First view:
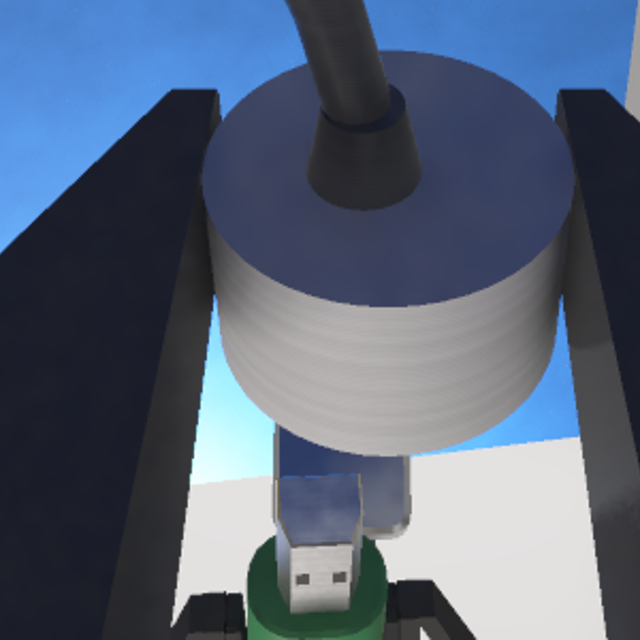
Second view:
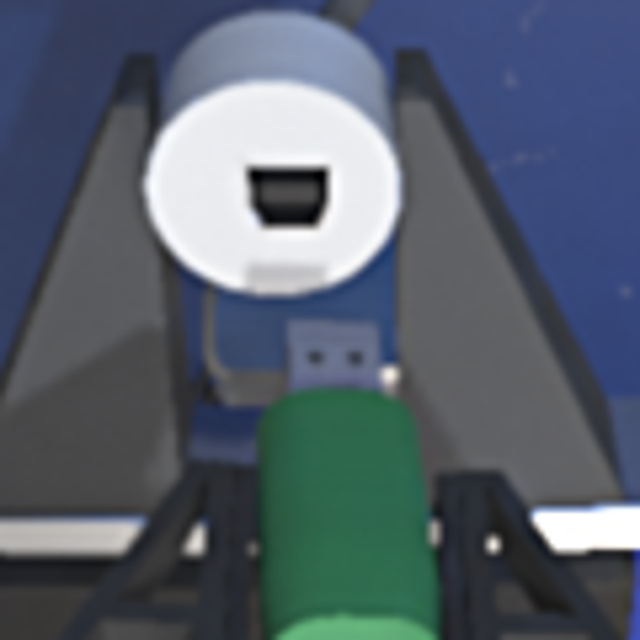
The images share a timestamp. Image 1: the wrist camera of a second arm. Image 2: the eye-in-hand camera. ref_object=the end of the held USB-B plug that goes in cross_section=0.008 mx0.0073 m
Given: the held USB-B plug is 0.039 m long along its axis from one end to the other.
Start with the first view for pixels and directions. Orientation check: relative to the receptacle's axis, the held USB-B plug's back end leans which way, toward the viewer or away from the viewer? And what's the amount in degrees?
0°

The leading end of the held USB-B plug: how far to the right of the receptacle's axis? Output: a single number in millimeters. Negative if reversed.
-5

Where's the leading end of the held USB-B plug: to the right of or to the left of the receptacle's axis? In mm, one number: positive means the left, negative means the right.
5

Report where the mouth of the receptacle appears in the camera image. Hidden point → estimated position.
(366,318)

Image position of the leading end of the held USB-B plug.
(320,508)

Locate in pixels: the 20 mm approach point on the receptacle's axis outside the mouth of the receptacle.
(368,468)

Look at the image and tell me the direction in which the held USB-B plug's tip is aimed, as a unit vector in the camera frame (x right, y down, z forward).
[0.06, -0.80, -0.60]

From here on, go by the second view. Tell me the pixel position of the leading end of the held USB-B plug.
(329,351)

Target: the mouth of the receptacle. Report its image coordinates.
(288,197)

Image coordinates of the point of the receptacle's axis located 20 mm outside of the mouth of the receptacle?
(282,309)

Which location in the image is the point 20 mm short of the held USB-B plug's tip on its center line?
(340,498)

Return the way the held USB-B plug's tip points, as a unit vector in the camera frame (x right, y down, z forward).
[-0.07, -0.47, 0.88]

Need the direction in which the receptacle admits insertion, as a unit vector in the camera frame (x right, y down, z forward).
[-0.01, -0.47, 0.88]

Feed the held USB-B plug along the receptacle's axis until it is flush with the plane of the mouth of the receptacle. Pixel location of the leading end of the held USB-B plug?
(332,184)

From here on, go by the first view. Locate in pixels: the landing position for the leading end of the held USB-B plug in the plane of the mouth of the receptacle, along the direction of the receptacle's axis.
(308,303)
